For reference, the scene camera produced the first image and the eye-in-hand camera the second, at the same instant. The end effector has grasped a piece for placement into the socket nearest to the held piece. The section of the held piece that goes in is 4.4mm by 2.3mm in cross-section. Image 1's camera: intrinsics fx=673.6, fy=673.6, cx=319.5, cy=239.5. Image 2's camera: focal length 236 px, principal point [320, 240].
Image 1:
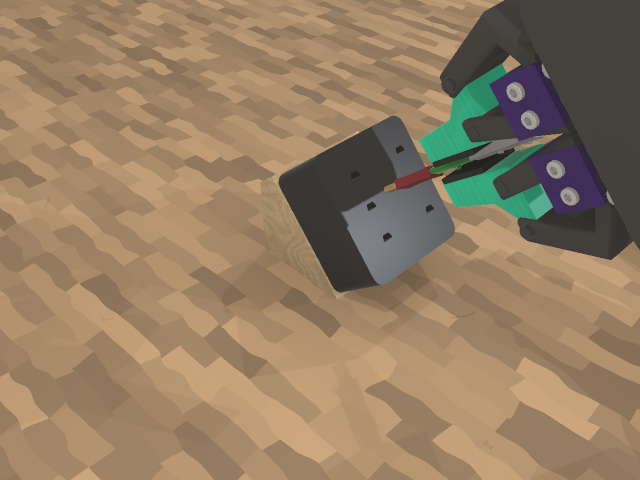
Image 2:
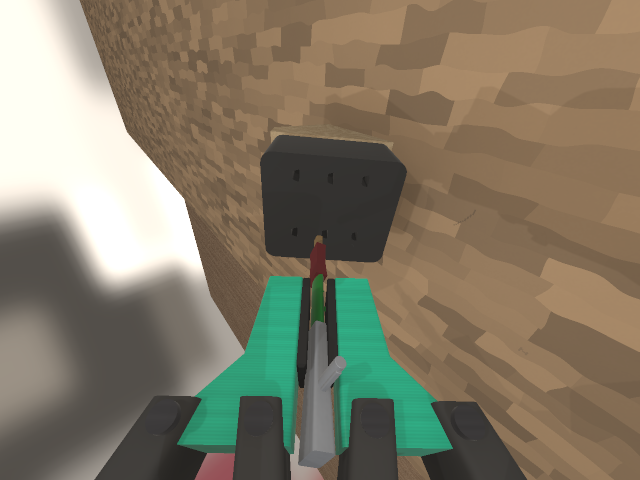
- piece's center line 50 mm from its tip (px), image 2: [317, 355]
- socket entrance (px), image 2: [324, 234]
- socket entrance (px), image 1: [371, 206]
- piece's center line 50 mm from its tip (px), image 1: [491, 148]
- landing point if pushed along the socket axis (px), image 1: [373, 195]
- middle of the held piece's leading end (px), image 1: [387, 189]
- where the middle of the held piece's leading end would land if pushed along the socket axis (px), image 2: [318, 227]
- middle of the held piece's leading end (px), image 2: [317, 239]
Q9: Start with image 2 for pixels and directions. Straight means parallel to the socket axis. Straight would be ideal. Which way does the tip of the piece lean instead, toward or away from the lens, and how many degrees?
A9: Away from the lens, 4°
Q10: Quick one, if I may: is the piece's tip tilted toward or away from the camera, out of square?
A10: Away
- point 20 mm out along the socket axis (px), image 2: [325, 263]
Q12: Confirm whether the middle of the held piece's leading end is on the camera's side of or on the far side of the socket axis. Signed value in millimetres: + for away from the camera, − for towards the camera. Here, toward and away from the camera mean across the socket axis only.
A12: -3.7
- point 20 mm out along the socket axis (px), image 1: [403, 194]
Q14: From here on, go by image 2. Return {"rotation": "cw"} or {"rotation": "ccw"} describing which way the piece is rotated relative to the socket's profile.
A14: {"rotation": "cw"}
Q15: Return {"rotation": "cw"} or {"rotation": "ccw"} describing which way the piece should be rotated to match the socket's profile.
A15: {"rotation": "ccw"}
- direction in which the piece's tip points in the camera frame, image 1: [-0.56, 0.19, 0.80]
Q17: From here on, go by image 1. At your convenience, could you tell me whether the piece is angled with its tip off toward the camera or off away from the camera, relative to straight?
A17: Toward
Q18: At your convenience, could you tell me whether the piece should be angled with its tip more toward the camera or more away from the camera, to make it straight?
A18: Away
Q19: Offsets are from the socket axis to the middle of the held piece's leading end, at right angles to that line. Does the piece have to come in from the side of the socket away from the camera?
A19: Yes
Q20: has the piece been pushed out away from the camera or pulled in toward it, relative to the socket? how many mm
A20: pushed out away from the camera, 2.9 mm
